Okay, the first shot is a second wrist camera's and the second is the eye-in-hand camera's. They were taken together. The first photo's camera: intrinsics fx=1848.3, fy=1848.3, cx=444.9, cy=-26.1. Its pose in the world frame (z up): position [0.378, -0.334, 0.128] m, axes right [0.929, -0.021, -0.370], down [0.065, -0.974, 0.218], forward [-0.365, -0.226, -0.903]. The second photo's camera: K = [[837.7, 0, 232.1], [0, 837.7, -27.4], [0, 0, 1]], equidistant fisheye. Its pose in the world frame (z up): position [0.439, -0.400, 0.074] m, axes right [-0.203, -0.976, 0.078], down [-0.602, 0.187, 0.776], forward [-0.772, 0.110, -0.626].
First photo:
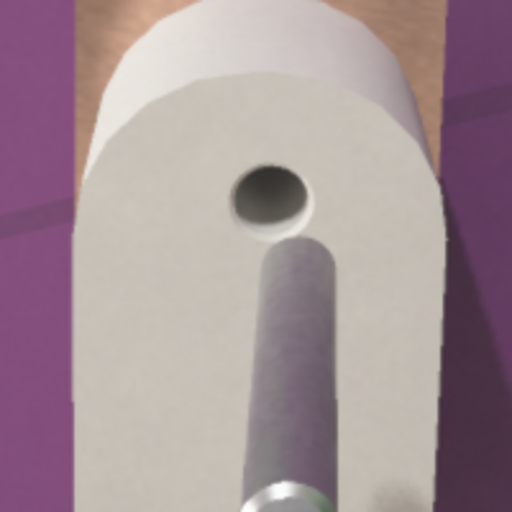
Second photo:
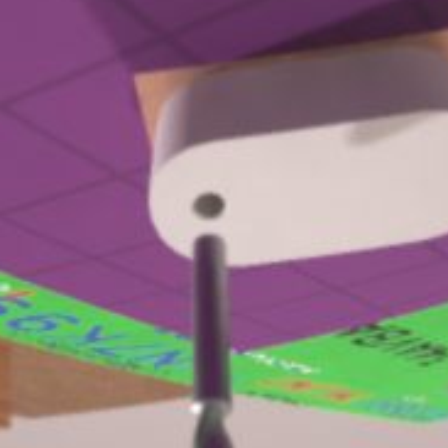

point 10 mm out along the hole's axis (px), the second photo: (208, 251)
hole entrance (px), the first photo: (271, 202)
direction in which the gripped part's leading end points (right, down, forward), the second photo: [-0.03, -0.44, 0.90]
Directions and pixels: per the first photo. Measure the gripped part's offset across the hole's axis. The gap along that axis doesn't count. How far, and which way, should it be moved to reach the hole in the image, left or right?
1.5 mm left
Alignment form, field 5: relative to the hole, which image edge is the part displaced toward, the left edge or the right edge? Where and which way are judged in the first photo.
Right edge
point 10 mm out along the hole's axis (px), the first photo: (273, 262)
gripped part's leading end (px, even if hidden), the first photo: (298, 267)
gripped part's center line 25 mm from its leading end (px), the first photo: (290, 484)
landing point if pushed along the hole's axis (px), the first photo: (294, 207)
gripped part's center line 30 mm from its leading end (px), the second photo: (212, 419)
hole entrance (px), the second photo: (209, 206)
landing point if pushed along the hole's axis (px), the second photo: (210, 198)
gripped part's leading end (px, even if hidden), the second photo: (209, 243)
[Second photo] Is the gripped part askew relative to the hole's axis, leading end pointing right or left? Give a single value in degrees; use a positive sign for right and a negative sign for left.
-2
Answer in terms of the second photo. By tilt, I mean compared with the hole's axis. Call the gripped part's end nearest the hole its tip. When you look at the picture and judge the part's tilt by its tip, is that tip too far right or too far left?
The tip is too far left.
